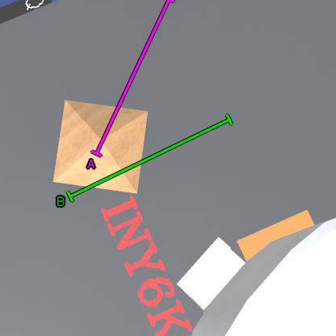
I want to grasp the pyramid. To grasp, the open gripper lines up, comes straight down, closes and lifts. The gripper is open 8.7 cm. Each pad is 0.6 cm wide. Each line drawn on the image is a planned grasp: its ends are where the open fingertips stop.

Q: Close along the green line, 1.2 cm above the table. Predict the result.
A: The fingers miss it, and close on air.
